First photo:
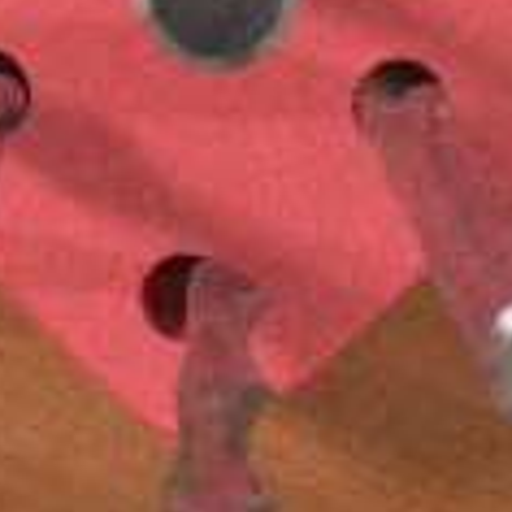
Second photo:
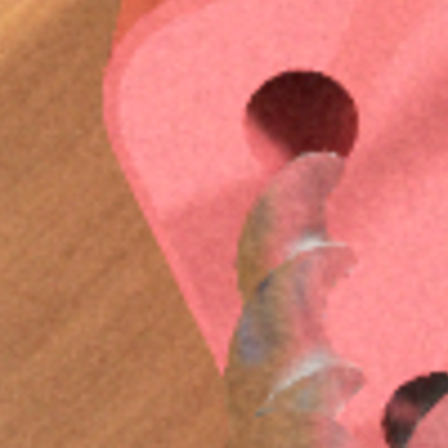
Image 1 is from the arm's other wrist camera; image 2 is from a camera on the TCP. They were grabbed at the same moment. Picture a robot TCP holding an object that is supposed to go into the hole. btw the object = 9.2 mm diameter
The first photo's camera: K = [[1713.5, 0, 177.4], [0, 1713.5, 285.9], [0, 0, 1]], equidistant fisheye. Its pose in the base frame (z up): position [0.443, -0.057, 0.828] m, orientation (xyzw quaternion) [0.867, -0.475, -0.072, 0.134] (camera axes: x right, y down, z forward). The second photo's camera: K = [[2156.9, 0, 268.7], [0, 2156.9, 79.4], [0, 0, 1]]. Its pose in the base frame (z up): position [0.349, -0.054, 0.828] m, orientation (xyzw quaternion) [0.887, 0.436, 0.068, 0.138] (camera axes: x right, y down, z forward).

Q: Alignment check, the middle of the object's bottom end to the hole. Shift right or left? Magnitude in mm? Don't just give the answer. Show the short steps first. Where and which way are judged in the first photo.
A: Leading end at (231, 289), hole at (185, 298)
Gap along the axis ≈ 1.7 mm
Pushed straight in, it lands at (231, 284)
Its miss has a component of 46.6 px right
Scale that way ≈ 9.56 px/mm
Offset = 46.6 / 9.56 = 4.9 mm
=> 4.9 mm left
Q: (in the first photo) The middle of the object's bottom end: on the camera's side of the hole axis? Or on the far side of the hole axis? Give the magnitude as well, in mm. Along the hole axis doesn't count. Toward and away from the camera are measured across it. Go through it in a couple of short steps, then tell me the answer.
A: The first photo: leading end at (231, 289), hole at (185, 298)
The second photo: leading end at (298, 187), hole at (300, 124)
Let g be the gap along the axis, d the offset away from the first photo's camera, and s the offset to the right in the first photo
s ≈ 4.9 mm
In the first photo it looks -0.8 mm out along the axis: 0.31 g + 0.95 d - 0.04 s = -0.8
In the second photo it looks 5.3 mm out along the axis: 0.32 g - 0.3 d + 0.9 s = 5.3
Solving: g = 1.7 mm, d = -1.2 mm
=> 1.2 mm to the camera's side
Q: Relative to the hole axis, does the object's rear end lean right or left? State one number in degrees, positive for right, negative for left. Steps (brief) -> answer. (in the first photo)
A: Leading end at (231, 289)
30 mm back along its center line: (226, 404)
If it were straight, that would be at (242, 393)
The difference has a component of 16.7 px left
At about 11.48 px/mm, that's 16.7 / 11.48 = 1.5 mm
Its rear end leans asin(1.5 / 30) = 3° that way, so its leading end points right
=> -3
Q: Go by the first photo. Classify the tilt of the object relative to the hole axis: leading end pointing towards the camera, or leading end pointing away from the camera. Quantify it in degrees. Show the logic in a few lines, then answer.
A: Leading end at (231, 289)
30 mm back along its center line: (226, 404)
If it were straight, that would be at (242, 393)
The difference has a component of 10.5 px away from the camera
At about 10.69 px/mm, that's 10.5 / 10.69 = 1.0 mm
Its rear end leans asin(1.0 / 30) = 2° that way, so its leading end points towards the camera
=> 2 deg towards
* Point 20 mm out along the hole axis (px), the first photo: (186, 363)
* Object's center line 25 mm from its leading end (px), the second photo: (296, 290)
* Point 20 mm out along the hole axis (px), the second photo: (304, 211)
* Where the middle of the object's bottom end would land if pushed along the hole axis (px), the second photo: (298, 180)
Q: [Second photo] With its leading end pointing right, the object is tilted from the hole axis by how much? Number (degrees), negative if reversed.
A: 1
